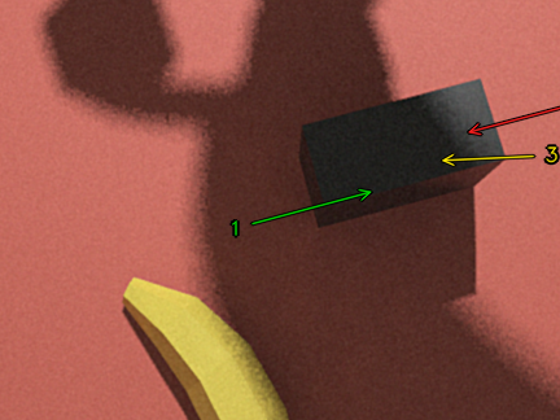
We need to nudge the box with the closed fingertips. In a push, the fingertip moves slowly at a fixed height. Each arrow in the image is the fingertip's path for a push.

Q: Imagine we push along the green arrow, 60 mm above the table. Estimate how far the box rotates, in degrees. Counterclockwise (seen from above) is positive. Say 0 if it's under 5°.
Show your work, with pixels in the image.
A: The push goes from (252, 223) to (370, 192).
In the image, it goes mostly right.
The center of mass is at (394, 157). Projected to the push's height, it's at (401, 145).
The push's line passes below the center of mass.
Pushing right, below the center of mass, turns it counterclockwise.
Answer: 12
